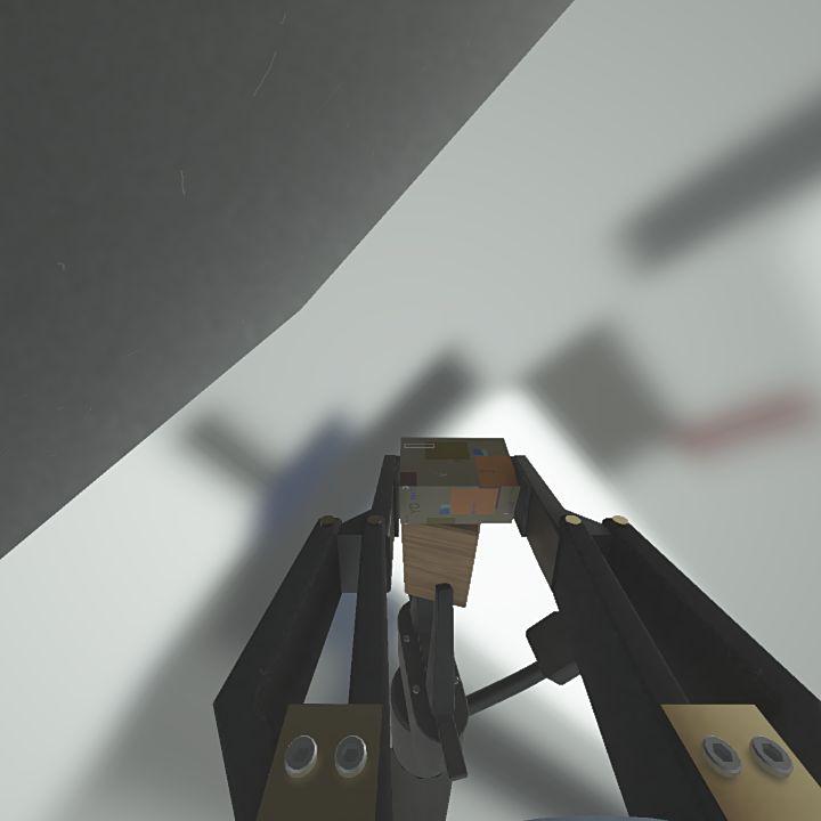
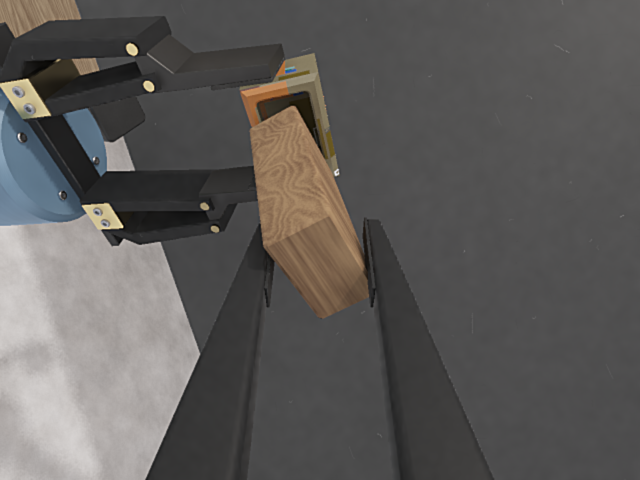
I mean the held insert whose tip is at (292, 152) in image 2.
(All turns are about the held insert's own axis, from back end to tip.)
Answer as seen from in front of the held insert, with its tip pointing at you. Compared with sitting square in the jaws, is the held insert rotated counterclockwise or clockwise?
Clockwise
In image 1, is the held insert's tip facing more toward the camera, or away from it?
Toward
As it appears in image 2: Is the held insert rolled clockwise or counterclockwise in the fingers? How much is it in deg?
Counterclockwise, 26°
